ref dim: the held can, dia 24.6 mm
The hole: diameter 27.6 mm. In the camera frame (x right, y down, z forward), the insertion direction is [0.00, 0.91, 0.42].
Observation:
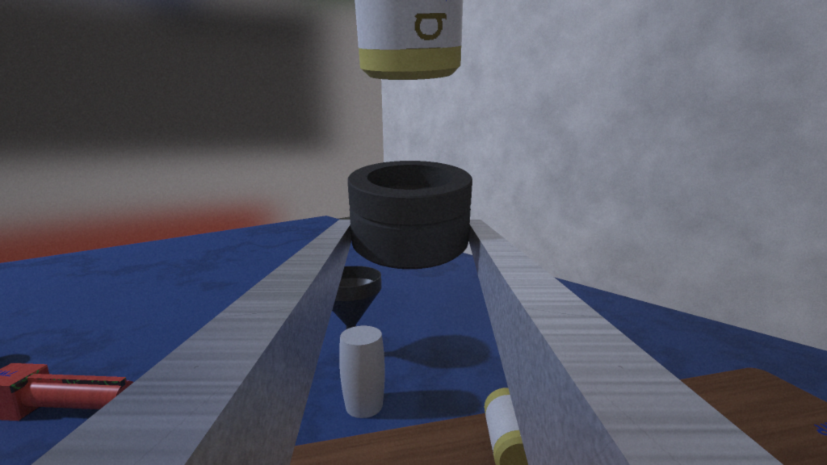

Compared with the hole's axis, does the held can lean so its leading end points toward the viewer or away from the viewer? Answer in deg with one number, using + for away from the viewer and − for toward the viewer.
2.9
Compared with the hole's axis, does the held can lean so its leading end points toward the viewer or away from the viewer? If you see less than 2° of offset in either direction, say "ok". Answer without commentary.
Away
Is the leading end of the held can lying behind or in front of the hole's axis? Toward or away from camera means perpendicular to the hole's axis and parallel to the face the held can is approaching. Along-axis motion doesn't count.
In front
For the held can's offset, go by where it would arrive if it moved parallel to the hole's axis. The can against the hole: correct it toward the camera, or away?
away
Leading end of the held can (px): (410, 74)
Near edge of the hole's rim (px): (410, 189)
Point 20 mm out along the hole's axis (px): (409, 111)
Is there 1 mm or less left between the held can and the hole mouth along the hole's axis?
No
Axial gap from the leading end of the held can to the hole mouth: 31.6 mm
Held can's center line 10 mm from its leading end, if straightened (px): (410, 29)
